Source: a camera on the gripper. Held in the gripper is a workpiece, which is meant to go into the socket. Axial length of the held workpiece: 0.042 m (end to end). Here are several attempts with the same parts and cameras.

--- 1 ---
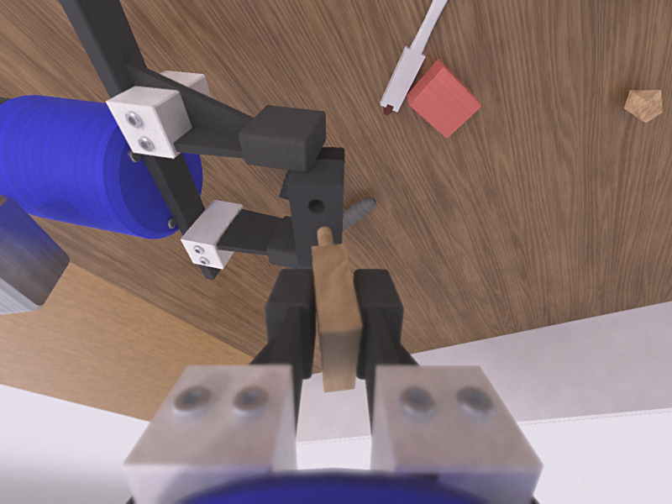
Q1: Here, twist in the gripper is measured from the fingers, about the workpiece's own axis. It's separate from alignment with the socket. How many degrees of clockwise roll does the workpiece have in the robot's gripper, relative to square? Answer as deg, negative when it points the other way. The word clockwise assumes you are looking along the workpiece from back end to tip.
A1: -0.2
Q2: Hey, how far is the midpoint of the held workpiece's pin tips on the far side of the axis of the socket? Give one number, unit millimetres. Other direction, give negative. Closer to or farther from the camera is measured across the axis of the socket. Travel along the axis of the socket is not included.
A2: 5.8
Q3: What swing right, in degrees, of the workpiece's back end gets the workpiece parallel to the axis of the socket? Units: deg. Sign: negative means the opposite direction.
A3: -8.8
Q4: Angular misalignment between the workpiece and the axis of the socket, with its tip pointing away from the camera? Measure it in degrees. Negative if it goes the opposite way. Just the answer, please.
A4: 4.6

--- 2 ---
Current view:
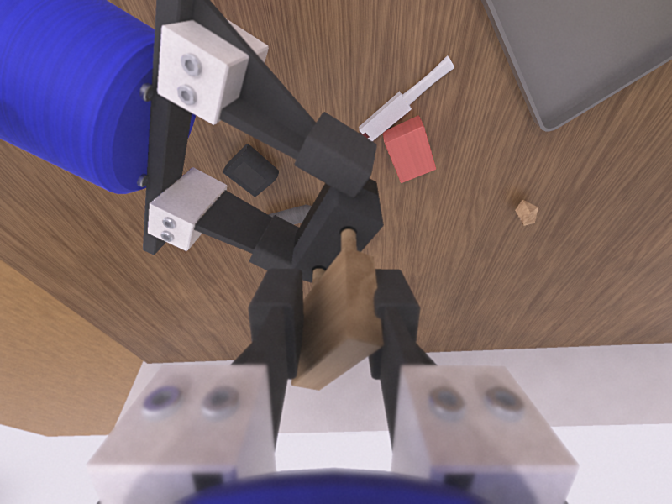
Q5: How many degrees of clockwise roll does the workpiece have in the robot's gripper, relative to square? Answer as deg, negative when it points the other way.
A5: 27.1
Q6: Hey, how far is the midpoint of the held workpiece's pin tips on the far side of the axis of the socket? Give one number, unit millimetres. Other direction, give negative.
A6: 0.3
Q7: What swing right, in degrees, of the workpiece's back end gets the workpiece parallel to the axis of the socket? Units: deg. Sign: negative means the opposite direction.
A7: 0.1
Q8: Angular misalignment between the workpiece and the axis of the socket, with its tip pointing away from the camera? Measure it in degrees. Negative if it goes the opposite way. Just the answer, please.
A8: 0.6
